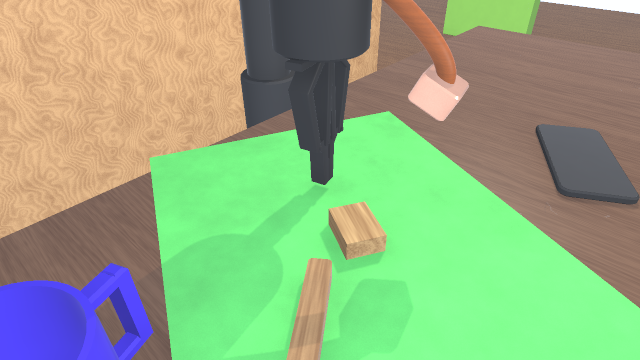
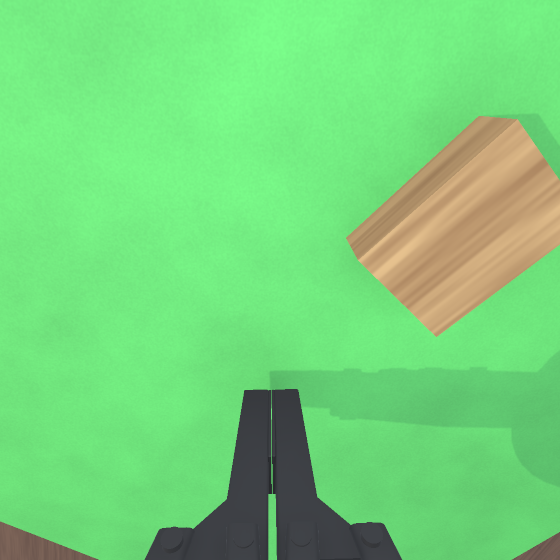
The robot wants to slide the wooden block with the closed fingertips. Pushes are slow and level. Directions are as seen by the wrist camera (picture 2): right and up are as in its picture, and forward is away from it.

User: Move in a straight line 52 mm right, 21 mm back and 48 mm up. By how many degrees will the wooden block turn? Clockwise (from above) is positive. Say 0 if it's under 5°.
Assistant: -27

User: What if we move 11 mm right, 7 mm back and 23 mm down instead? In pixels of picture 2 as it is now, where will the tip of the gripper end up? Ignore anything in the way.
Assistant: [307, 487]
